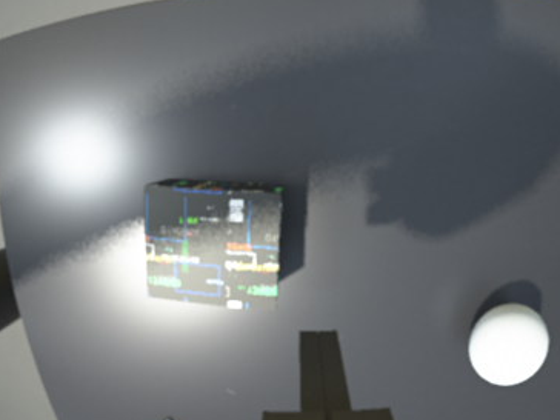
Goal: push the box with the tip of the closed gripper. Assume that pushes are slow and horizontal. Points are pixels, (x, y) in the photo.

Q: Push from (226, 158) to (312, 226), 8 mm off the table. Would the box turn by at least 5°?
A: Yes.
